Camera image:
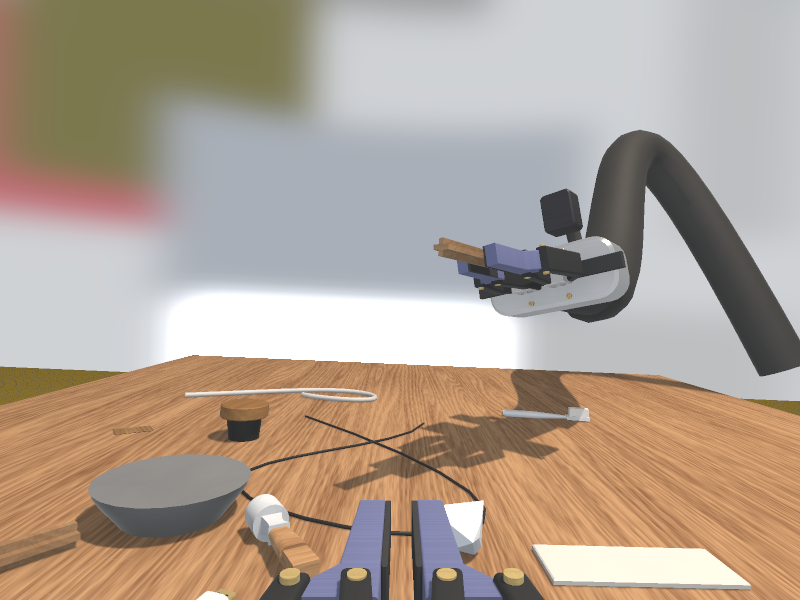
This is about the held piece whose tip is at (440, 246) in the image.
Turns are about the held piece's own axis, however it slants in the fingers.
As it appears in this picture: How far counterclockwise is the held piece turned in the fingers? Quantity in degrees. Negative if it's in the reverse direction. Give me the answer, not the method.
-13

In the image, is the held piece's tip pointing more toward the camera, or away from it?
Toward

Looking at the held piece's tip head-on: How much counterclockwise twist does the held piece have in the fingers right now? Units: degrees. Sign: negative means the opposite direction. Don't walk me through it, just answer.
-13

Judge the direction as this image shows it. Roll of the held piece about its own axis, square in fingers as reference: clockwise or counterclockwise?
Clockwise
